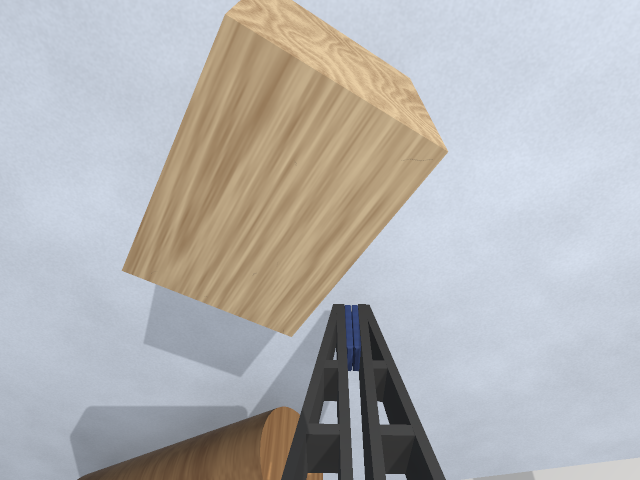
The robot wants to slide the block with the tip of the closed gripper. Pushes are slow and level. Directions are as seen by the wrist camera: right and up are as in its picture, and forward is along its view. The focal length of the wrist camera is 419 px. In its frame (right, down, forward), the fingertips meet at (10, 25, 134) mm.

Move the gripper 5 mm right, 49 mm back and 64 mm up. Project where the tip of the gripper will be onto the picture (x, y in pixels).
(393, 47)

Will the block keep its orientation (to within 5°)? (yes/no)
no

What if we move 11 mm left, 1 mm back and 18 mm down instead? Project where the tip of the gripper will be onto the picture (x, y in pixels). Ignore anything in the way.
(316, 374)
